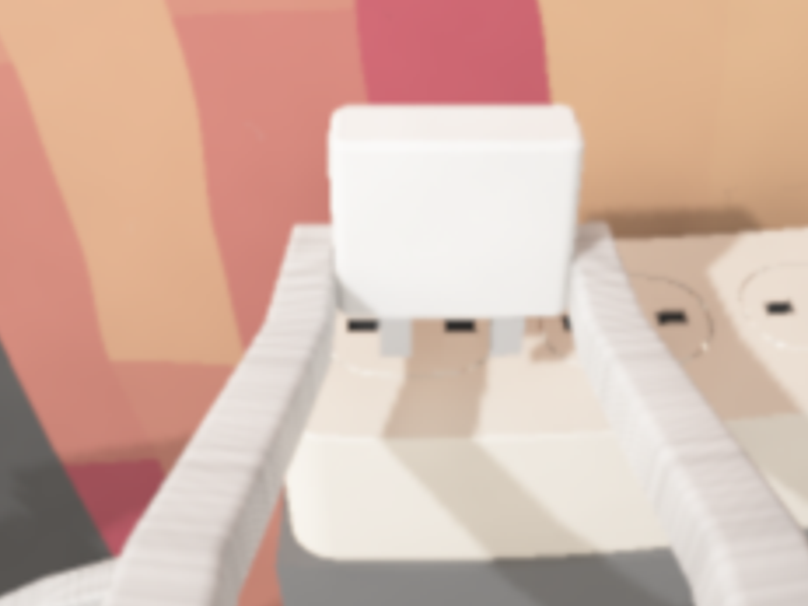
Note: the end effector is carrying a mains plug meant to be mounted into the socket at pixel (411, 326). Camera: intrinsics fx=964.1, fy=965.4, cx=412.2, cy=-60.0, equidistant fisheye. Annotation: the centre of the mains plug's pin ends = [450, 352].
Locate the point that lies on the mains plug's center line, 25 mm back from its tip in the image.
[453, 257]
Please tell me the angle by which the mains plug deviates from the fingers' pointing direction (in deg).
90
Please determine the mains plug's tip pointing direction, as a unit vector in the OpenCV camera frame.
[0.00, 0.94, 0.34]
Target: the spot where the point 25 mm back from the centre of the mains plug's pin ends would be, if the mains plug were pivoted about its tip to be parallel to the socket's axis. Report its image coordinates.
[453, 257]
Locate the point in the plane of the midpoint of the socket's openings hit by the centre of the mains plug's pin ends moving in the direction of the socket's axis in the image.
[449, 392]
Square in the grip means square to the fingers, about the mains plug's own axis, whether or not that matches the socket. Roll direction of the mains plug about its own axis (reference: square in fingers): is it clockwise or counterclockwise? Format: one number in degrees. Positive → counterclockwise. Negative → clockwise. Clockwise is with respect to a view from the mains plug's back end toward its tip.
0
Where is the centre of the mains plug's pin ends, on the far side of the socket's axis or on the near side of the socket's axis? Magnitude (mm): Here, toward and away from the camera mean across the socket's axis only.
20.9 mm to the near side
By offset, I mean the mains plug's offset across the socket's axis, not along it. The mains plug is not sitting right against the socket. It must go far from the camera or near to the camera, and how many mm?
Far from the camera, by 20.9 mm.
